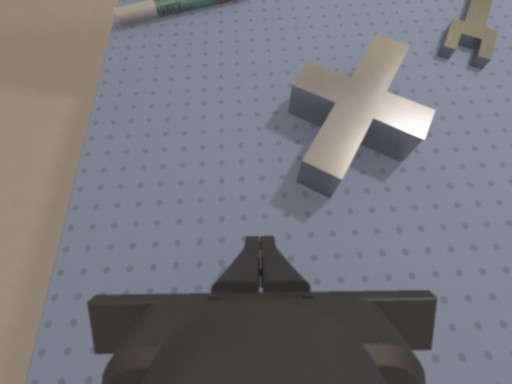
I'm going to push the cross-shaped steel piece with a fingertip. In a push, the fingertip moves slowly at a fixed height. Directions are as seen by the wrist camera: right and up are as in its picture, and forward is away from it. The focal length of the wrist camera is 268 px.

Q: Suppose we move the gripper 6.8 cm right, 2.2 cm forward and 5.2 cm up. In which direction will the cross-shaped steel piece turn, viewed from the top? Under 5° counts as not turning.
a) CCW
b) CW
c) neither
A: a

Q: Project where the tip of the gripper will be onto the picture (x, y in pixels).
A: (356, 168)
